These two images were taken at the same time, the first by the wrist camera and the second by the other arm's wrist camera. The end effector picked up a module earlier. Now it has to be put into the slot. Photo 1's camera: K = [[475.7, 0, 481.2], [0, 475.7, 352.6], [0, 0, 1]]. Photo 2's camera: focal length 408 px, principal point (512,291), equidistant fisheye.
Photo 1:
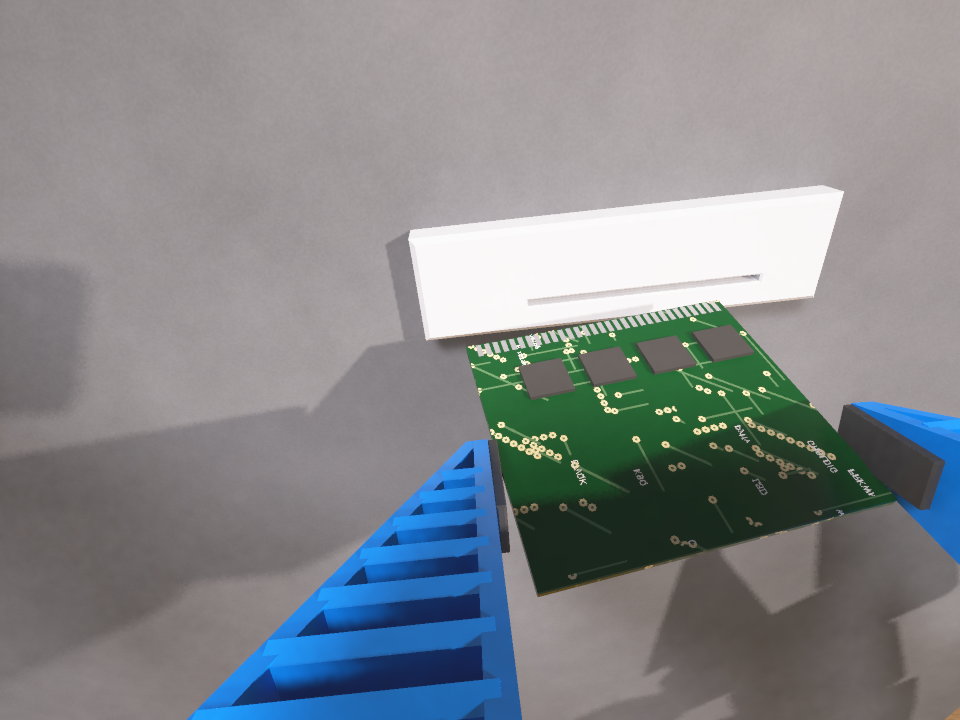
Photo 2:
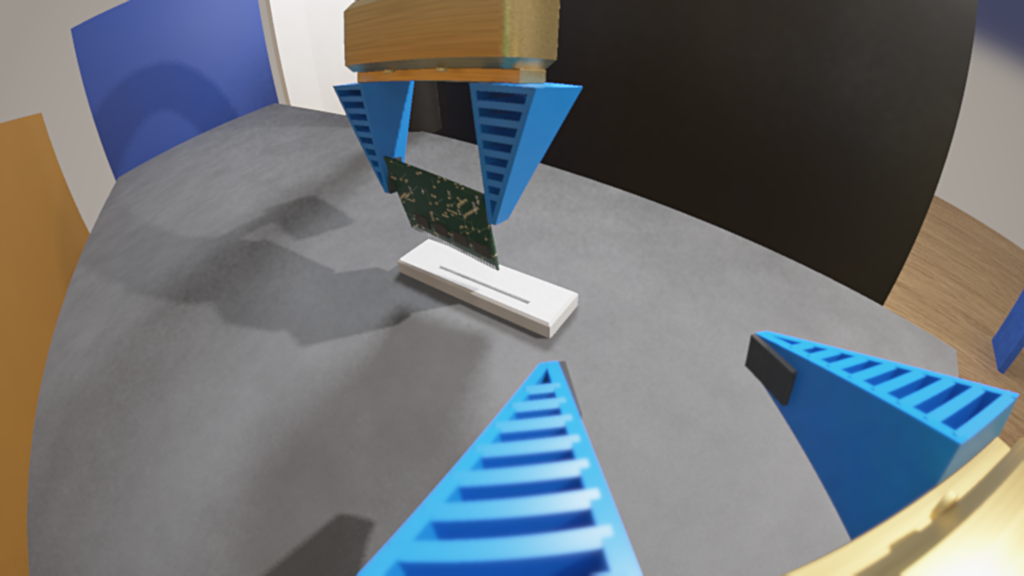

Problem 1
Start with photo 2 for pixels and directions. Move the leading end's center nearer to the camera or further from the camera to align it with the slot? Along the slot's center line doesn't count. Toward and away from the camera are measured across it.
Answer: nearer
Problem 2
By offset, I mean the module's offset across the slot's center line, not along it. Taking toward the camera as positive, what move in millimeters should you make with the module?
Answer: 13.7 mm
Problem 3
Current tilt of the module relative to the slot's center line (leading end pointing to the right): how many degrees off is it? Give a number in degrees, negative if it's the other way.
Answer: 5
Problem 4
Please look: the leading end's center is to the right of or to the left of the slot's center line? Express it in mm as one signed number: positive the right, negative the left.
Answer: -12.5
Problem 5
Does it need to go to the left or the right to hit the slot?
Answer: right
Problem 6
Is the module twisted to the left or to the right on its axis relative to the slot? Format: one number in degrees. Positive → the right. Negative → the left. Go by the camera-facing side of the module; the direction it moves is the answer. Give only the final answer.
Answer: -1
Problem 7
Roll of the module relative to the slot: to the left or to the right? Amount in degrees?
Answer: left, 1°
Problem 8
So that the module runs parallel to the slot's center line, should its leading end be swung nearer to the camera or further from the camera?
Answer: nearer
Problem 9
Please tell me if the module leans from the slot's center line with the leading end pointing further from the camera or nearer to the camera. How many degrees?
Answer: further, 17°
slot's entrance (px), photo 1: (644,291)
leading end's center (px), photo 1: (595,324)
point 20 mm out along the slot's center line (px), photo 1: (674,323)
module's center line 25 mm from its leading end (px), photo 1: (642,403)
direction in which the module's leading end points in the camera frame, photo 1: [-0.22, -0.70, 0.68]
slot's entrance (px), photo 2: (480,283)
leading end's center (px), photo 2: (452,247)
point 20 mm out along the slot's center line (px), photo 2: (476,253)
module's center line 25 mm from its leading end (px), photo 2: (442,217)
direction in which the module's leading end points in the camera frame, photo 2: [0.09, 0.54, 0.84]
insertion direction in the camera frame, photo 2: [0.05, 0.77, 0.63]
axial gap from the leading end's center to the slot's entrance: 17.7 mm
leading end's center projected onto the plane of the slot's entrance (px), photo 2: (456,272)
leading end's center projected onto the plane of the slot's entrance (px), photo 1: (578,295)
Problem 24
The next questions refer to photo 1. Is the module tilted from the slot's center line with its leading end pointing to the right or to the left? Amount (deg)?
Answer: left, 9°
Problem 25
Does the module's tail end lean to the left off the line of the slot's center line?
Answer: no
